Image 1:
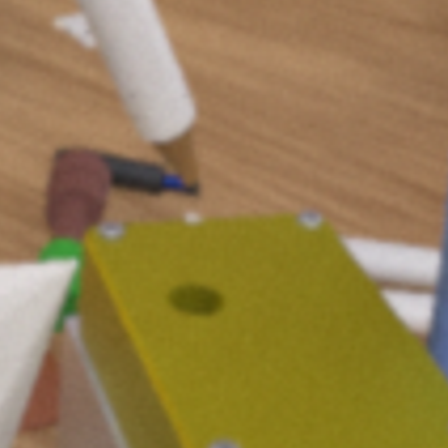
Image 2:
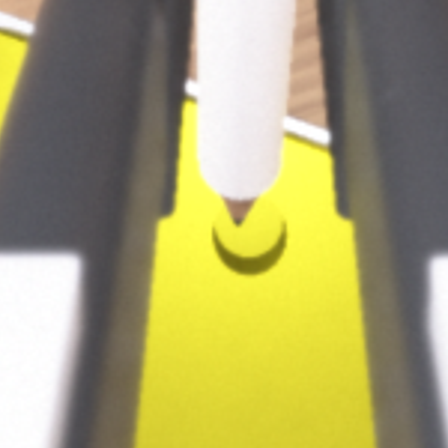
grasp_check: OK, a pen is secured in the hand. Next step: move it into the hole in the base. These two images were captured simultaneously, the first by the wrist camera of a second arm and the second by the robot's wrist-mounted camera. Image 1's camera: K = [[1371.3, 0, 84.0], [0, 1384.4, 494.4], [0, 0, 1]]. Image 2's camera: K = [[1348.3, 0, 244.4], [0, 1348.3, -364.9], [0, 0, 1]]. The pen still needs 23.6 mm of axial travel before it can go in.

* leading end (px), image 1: (198, 196)
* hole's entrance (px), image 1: (196, 299)
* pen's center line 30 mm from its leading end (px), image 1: (143, 68)
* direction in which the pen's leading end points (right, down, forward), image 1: [0.37, 0.53, 0.76]
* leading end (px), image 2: (237, 223)
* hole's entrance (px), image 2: (249, 234)
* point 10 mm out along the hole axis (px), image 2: (250, 243)
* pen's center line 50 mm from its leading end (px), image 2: (246, 27)
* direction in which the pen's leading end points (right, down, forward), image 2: [-0.02, 0.73, 0.68]
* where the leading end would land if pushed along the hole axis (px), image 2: (237, 205)
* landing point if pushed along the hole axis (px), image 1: (184, 309)
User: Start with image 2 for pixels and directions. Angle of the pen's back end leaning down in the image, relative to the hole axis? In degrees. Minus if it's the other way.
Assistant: -29.6
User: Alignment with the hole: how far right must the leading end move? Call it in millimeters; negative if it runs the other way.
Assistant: +1.9
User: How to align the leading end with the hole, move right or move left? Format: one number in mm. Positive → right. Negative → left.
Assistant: +1.9
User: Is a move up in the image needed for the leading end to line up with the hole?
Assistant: no
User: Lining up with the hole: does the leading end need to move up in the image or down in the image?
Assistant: down
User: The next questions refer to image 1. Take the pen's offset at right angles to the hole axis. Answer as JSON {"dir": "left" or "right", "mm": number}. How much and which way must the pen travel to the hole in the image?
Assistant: {"dir": "right", "mm": 2.0}
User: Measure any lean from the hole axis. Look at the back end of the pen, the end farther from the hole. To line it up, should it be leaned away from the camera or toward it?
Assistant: Away
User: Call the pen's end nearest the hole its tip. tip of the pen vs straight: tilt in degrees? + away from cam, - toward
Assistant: +19.4°
